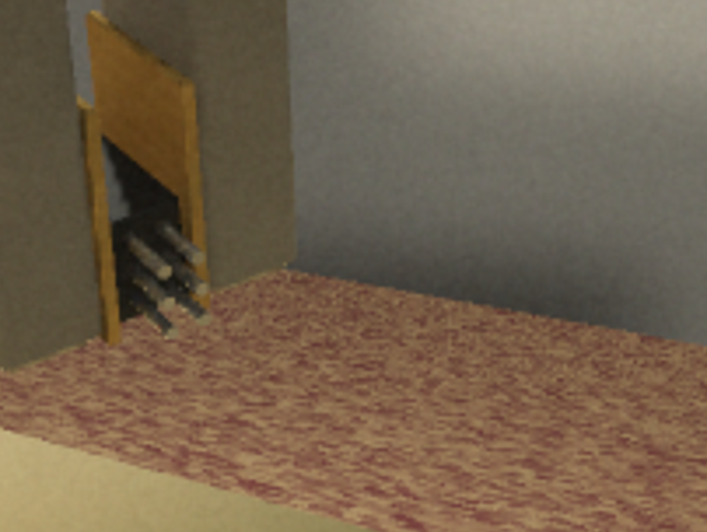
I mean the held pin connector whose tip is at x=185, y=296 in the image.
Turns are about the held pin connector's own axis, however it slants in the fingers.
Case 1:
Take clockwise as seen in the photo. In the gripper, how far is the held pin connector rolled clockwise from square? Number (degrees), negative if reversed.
-2
